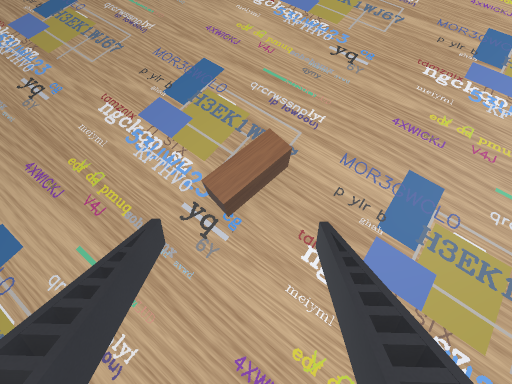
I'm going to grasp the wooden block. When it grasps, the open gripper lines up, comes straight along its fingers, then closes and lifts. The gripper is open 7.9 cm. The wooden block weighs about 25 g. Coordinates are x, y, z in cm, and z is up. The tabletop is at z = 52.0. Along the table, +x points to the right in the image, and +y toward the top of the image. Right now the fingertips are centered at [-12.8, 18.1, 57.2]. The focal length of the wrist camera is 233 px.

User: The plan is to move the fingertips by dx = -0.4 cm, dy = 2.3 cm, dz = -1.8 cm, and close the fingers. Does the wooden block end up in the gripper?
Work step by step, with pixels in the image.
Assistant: Open fingertips: [172, 203] and [299, 205]
Their height above the table: 3.3 cm
Way in: clear.
Between the pads: nothing. They close 0.5 cm short of it.
Answer: No.
